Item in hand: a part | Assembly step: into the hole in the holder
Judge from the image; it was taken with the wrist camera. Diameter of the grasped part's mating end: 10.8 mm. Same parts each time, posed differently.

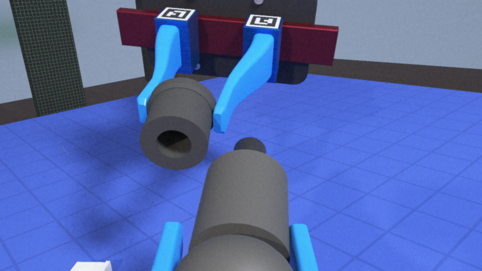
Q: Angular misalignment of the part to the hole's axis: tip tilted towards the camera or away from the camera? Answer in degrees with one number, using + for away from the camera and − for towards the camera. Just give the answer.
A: +2
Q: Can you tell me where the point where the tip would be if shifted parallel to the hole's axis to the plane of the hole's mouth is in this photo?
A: (250,148)

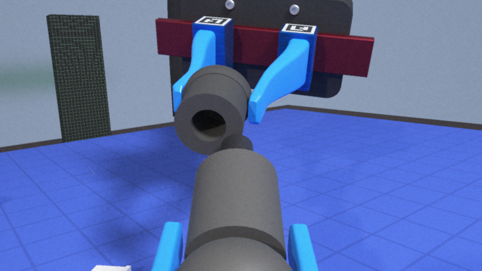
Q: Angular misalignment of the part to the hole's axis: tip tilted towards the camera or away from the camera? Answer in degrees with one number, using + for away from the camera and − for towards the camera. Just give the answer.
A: -5
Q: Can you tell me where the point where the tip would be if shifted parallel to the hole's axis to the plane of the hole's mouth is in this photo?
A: (237,145)

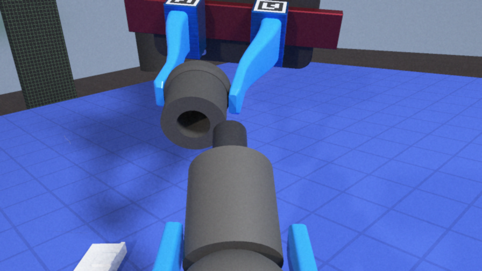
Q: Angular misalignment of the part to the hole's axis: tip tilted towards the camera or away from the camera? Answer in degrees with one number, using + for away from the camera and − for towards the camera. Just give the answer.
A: -9
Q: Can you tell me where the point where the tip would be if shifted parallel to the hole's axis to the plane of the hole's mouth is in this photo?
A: (230,112)

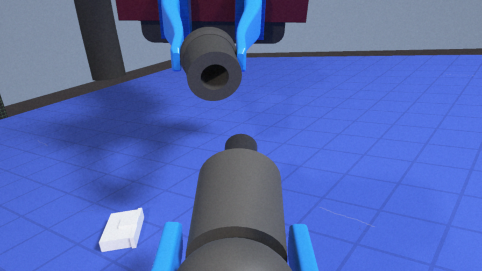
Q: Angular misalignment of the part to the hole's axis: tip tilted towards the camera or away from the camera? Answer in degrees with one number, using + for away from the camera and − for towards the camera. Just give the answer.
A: +3
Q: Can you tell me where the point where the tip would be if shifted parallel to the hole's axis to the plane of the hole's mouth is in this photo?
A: (221,83)

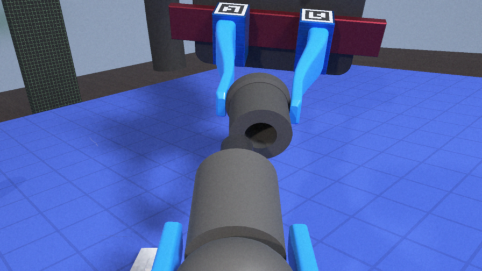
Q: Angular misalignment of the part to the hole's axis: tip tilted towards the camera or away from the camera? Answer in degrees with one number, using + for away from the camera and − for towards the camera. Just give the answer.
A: +2
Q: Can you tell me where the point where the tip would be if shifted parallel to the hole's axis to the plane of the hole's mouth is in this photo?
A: (236,127)

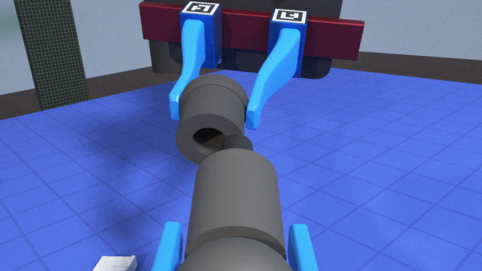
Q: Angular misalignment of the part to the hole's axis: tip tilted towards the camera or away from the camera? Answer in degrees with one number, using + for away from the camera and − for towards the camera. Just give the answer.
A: +2
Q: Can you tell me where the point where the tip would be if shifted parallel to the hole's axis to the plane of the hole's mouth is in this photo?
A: (237,143)
